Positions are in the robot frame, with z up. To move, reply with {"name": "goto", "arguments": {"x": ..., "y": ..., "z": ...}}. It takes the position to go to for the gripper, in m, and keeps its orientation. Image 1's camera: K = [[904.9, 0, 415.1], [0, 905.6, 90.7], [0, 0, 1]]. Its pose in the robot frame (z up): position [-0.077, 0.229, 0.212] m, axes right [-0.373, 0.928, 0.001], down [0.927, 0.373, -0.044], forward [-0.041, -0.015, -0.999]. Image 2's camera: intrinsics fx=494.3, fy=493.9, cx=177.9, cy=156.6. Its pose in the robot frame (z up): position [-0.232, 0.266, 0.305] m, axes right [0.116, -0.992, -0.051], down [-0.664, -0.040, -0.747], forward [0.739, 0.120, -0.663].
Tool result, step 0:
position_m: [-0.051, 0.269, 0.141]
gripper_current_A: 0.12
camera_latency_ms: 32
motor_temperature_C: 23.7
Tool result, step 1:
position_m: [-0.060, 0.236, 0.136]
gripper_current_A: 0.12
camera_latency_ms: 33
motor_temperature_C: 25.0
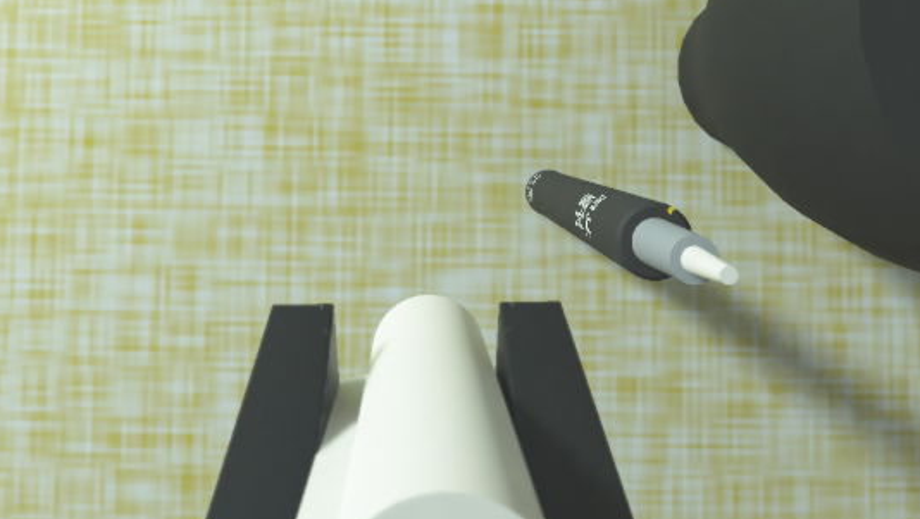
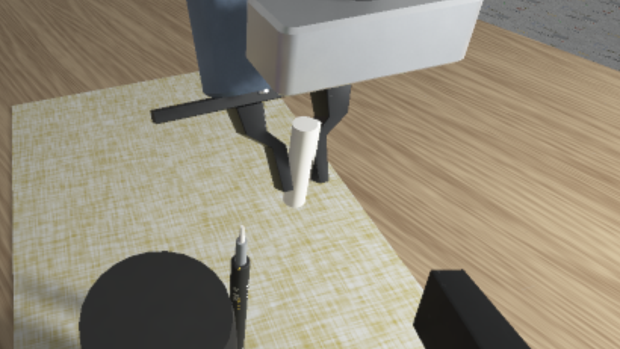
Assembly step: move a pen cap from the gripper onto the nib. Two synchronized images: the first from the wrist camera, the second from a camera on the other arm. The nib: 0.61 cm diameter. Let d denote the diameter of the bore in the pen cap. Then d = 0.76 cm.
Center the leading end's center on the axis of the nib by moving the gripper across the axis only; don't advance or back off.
{"name": "goto", "arguments": {"x": -0.077, "y": 0.261, "z": 0.136}}
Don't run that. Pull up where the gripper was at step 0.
[-0.051, 0.269, 0.141]
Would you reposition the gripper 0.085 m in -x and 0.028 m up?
{"name": "goto", "arguments": {"x": -0.145, "y": 0.236, "z": 0.164}}
